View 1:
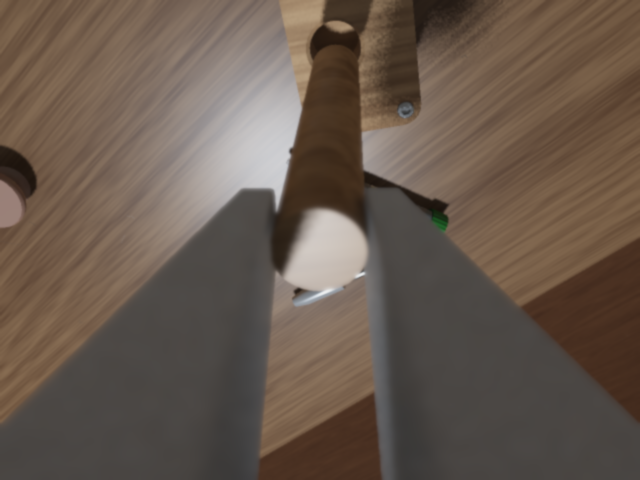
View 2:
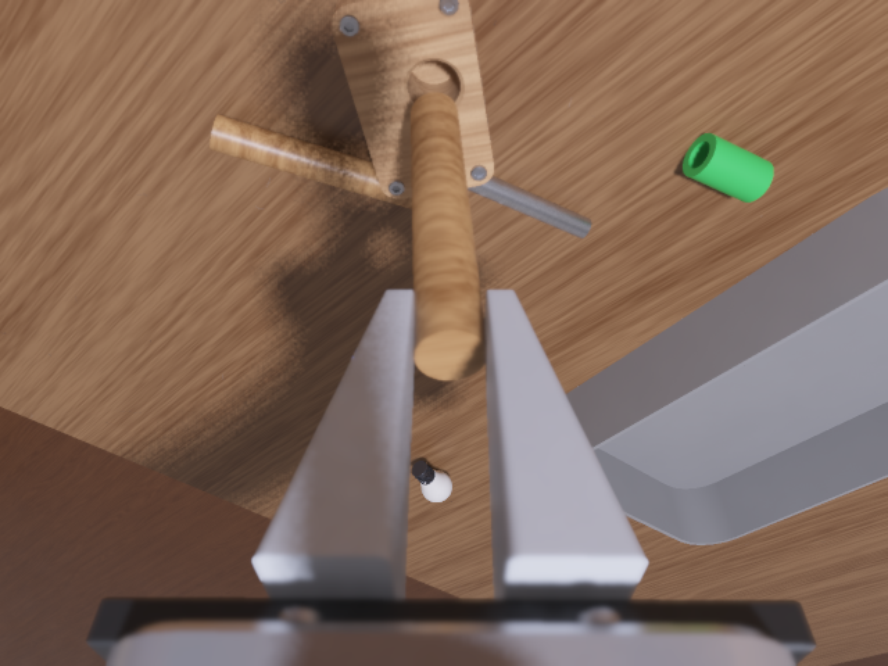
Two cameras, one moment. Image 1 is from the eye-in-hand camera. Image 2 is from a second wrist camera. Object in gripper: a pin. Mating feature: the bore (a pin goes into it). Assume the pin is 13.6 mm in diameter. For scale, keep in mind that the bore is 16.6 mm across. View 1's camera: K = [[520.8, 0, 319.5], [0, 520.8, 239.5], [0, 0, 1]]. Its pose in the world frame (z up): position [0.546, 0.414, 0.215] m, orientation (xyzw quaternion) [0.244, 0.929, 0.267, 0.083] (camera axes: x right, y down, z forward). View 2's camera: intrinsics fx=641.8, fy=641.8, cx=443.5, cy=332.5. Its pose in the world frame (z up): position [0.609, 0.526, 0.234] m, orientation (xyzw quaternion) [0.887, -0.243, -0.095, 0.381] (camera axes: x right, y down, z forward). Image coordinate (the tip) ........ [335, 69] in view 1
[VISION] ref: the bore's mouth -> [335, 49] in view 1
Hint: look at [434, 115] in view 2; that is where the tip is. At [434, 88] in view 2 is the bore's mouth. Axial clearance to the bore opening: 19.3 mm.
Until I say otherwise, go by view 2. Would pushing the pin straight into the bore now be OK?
No. Move the pin 1.3 mm away from the camera. Then guide it straight in.
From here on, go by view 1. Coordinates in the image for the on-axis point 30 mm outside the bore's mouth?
[335, 74]
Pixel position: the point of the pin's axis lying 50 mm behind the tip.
[329, 134]
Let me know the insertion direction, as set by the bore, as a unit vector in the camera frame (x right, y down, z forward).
[0.02, -0.54, 0.84]
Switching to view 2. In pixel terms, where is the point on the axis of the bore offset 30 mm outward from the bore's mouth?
[434, 138]
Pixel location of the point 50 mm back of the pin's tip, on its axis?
[441, 217]
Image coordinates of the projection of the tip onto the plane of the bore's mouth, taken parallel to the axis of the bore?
[433, 84]
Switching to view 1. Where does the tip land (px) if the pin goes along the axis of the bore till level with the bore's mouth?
[335, 53]
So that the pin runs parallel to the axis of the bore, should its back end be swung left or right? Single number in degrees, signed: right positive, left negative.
2
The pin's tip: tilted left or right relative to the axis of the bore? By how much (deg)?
right, 2°
